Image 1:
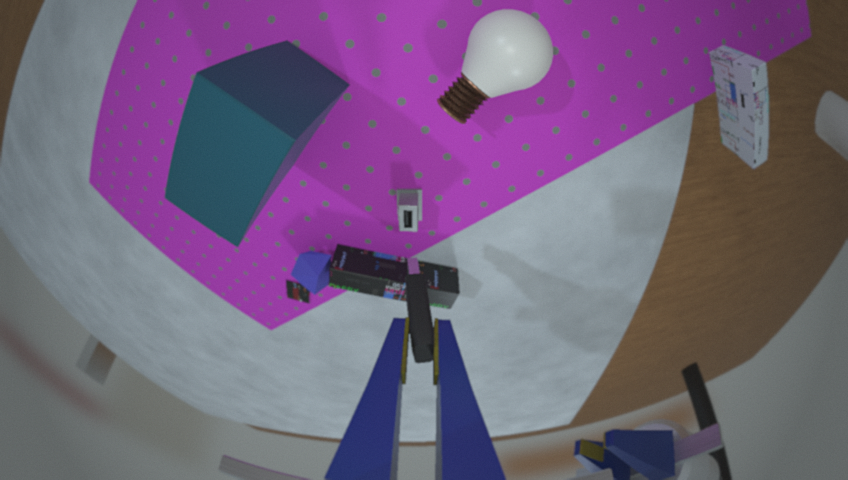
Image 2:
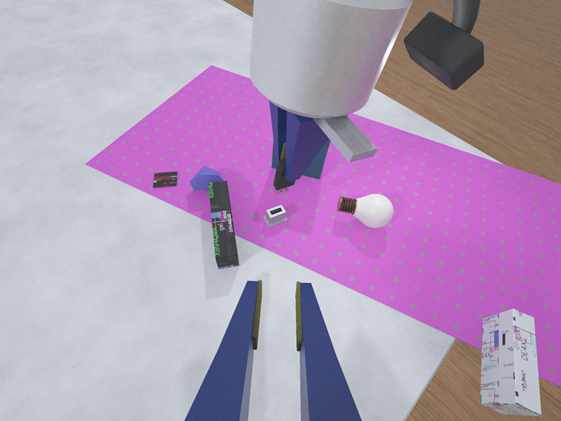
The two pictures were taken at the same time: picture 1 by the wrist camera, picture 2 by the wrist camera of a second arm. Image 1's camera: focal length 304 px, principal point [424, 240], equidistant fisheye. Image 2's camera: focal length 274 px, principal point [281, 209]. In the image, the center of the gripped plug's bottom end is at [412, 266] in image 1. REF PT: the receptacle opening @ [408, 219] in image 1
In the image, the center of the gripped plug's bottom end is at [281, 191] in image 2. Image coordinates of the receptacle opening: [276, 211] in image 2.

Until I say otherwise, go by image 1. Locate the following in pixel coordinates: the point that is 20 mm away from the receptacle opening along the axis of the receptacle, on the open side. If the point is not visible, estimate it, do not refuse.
[405, 243]
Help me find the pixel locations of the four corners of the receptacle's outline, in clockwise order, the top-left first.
[403, 210], [412, 210], [412, 228], [403, 227]
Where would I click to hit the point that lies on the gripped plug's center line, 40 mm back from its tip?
[422, 342]
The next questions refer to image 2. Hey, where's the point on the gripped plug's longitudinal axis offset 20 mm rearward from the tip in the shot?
[285, 179]
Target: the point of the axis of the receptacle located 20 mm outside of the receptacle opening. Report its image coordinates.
[277, 199]
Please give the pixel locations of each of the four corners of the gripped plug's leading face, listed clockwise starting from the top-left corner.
[274, 191], [286, 187], [288, 191], [276, 195]
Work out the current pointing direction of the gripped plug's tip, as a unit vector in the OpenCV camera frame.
[-0.14, 0.45, 0.88]
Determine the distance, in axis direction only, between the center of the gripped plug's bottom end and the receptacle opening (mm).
36.6 mm
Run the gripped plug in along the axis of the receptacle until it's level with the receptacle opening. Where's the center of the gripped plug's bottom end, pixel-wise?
[279, 213]
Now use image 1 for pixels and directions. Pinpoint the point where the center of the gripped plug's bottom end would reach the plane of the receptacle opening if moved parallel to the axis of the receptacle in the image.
[415, 217]
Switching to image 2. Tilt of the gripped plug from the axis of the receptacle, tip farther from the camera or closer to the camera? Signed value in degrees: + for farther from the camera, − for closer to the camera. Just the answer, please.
7.0
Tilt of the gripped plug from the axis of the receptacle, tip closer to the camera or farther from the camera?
farther
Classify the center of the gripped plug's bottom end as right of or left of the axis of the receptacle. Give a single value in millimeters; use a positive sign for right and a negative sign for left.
3.3
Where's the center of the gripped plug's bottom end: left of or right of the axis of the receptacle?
right
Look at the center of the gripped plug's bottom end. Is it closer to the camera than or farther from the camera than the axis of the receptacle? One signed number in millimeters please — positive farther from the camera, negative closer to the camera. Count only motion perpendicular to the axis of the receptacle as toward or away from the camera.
-3.0
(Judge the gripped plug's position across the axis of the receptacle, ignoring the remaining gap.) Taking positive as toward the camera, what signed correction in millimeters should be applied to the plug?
-3.0 mm
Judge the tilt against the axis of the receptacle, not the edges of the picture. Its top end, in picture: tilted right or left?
right
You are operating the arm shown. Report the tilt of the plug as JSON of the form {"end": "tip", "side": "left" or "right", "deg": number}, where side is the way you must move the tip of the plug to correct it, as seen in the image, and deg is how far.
{"end": "tip", "side": "right", "deg": 4.5}
